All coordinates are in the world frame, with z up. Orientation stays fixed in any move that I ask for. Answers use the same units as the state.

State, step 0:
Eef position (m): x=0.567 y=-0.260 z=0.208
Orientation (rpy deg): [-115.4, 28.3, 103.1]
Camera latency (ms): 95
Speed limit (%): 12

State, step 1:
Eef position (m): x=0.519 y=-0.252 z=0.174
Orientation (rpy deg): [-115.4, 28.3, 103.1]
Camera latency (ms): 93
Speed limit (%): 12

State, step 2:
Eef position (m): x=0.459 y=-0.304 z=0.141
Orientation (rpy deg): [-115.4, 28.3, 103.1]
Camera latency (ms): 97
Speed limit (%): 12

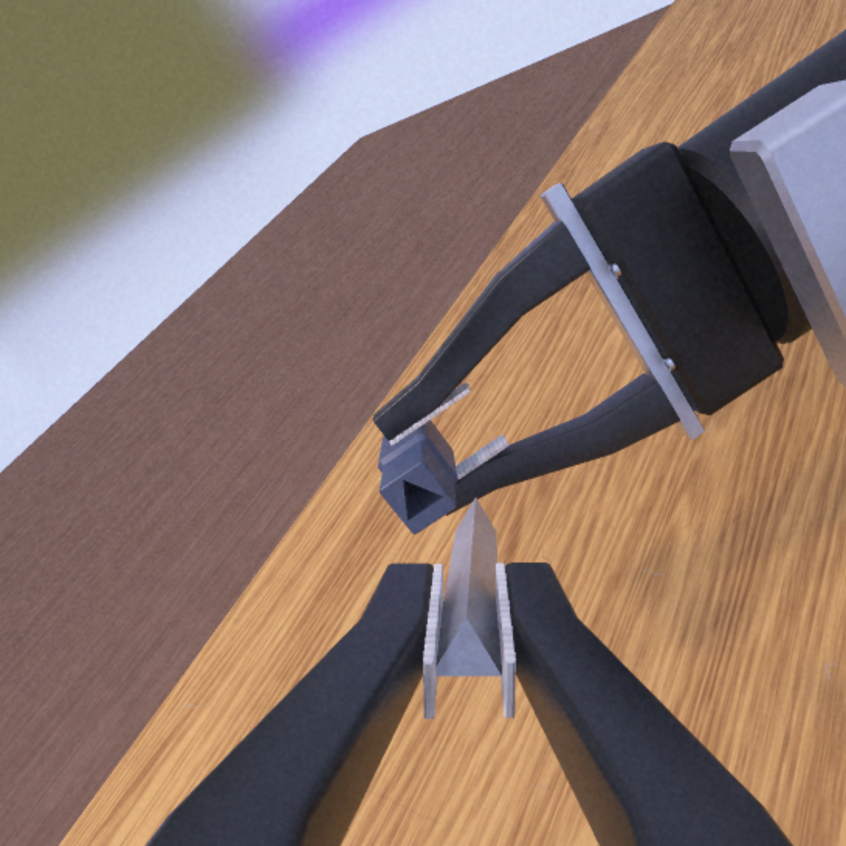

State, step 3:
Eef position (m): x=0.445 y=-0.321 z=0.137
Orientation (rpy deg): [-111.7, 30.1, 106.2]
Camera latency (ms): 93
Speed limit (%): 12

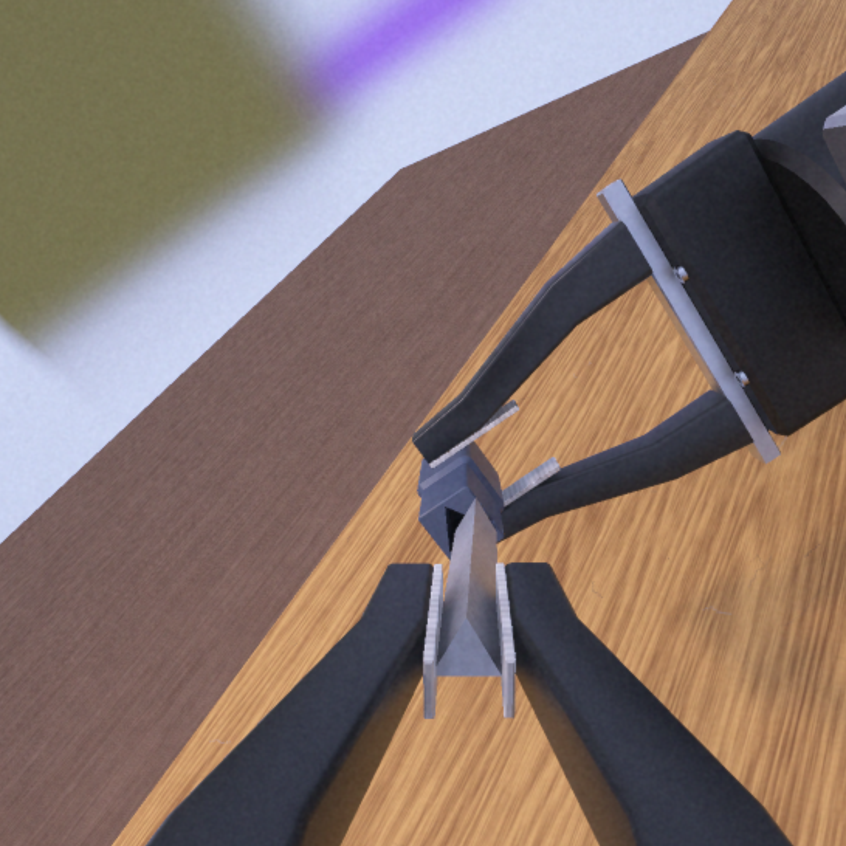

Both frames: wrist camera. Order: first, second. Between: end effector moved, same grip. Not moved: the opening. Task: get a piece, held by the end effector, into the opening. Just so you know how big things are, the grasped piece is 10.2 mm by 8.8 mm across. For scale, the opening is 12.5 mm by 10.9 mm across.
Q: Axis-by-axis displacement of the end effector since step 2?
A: x=-0.014 y=-0.017 z=-0.004
